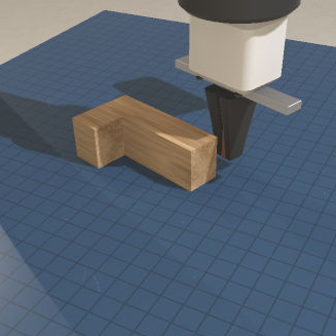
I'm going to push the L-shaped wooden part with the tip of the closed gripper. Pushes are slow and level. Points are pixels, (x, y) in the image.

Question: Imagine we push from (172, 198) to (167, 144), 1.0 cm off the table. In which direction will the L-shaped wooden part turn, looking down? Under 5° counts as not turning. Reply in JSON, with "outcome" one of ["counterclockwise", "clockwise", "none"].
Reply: {"outcome": "counterclockwise"}
